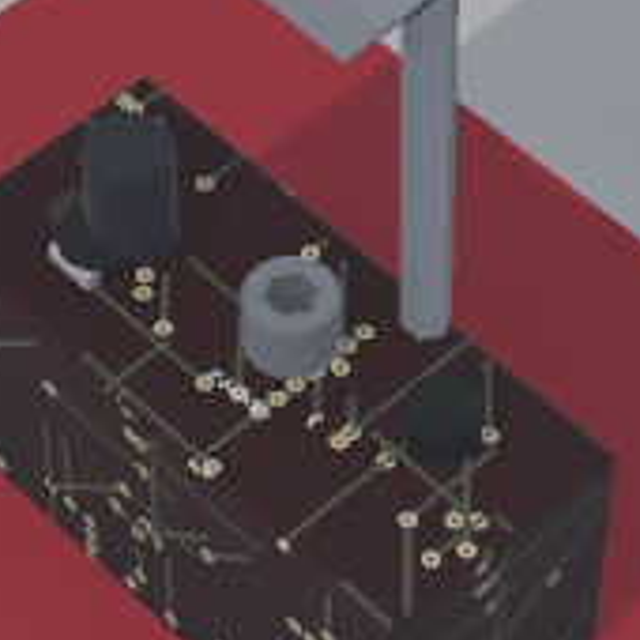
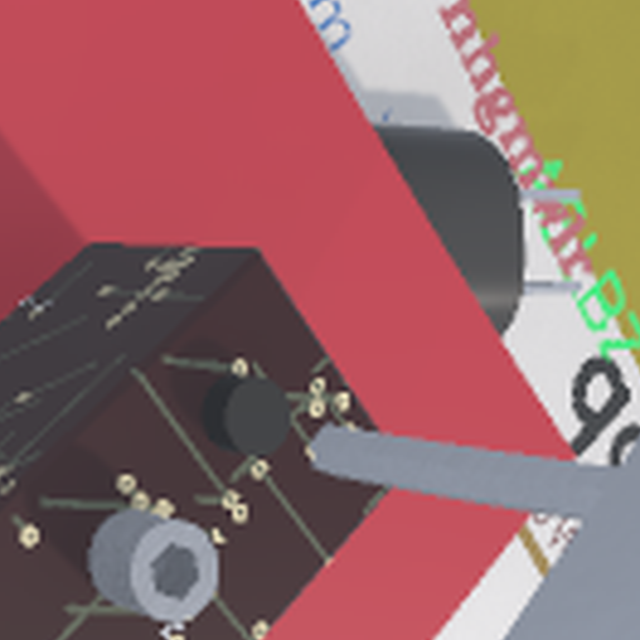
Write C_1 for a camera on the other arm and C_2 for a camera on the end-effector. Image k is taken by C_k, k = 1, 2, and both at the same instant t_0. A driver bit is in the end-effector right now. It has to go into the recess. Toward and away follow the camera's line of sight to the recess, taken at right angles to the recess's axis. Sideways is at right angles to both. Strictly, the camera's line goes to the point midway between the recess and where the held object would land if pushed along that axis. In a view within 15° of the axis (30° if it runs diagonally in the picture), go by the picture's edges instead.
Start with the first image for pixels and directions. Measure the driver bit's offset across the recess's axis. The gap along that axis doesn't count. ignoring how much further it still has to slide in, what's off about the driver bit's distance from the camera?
it's too close
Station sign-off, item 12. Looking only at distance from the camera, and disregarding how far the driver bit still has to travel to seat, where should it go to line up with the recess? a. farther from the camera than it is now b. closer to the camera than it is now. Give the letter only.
a
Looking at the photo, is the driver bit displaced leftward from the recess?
No
